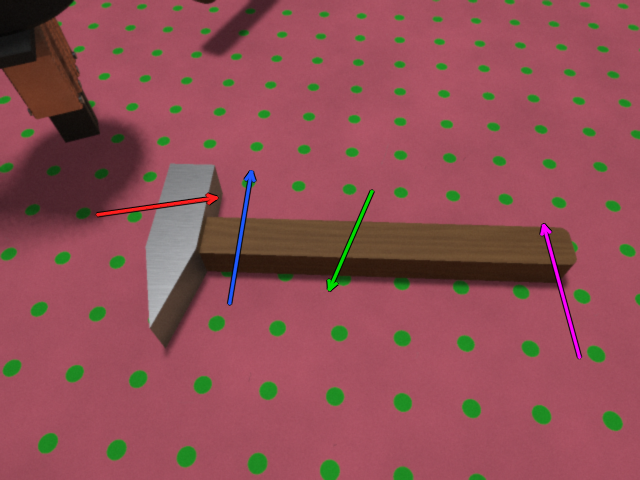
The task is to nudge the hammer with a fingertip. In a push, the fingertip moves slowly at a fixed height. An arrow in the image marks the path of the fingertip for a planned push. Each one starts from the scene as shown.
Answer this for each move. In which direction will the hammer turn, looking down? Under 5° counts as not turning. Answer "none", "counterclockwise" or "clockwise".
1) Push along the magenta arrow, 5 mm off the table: counterclockwise
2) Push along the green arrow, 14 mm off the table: clockwise
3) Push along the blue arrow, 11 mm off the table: counterclockwise
